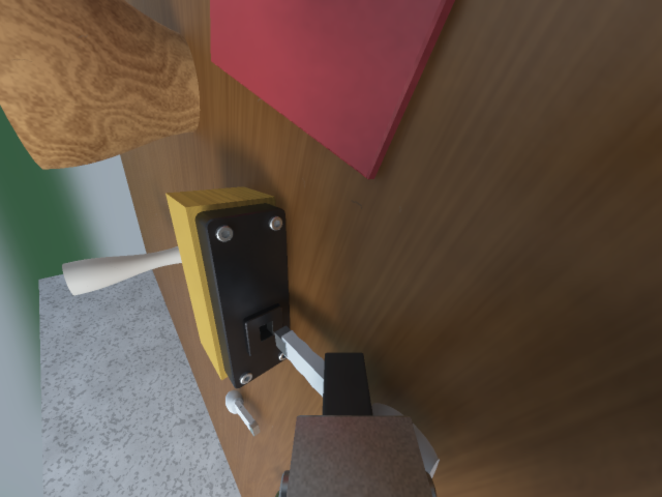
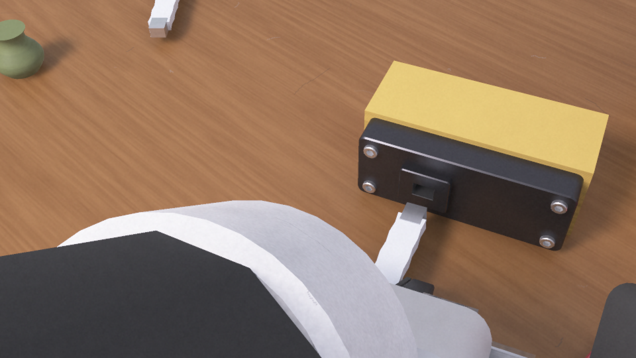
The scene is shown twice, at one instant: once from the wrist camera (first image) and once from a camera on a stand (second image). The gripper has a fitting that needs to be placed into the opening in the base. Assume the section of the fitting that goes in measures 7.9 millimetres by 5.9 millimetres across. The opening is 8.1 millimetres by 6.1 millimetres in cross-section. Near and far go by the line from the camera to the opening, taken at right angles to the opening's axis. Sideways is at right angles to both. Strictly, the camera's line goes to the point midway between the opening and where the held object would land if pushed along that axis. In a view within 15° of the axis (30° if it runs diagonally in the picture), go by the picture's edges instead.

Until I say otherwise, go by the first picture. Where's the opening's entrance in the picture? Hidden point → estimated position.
[266, 331]
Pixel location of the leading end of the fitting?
[280, 335]
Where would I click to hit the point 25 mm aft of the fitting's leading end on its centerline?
[317, 372]
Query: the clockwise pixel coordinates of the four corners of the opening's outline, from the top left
[259, 327], [272, 321], [273, 335], [261, 341]
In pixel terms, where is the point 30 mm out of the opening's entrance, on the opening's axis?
[307, 375]
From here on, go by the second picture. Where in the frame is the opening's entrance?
[422, 191]
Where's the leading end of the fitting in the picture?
[417, 209]
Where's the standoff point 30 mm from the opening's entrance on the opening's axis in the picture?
[395, 250]
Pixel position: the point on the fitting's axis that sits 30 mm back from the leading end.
[389, 270]
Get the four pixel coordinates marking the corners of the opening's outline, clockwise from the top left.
[413, 183], [433, 189], [432, 200], [412, 193]
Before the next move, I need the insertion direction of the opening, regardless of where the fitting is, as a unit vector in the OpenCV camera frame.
[0.41, -0.68, 0.61]
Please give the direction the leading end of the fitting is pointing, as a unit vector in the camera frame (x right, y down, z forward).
[0.41, -0.68, 0.61]
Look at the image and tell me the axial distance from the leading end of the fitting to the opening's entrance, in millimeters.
6.4 mm
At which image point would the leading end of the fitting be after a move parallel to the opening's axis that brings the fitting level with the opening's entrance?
[422, 197]
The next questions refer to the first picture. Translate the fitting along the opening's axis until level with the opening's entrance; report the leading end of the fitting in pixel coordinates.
[273, 327]
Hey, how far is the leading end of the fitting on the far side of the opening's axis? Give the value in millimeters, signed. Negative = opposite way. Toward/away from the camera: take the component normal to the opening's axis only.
1.5
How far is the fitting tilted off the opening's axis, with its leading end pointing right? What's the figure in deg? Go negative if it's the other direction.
0
